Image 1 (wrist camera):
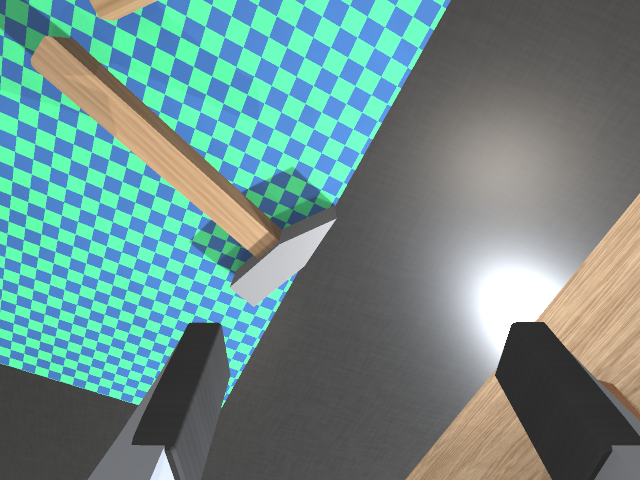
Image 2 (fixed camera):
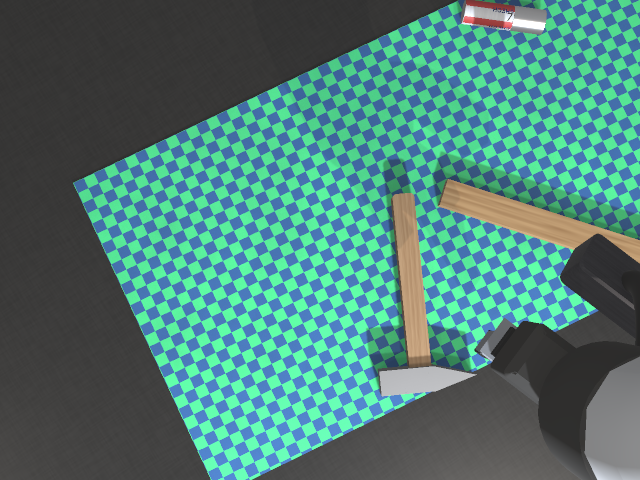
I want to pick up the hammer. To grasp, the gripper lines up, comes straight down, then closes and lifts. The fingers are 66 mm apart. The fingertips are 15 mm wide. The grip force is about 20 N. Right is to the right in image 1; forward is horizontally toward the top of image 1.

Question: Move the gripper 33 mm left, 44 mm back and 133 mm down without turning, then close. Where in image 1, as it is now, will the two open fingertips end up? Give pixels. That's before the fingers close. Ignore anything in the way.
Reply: (233, 245) and (336, 245)

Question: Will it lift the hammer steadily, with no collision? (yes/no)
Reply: yes
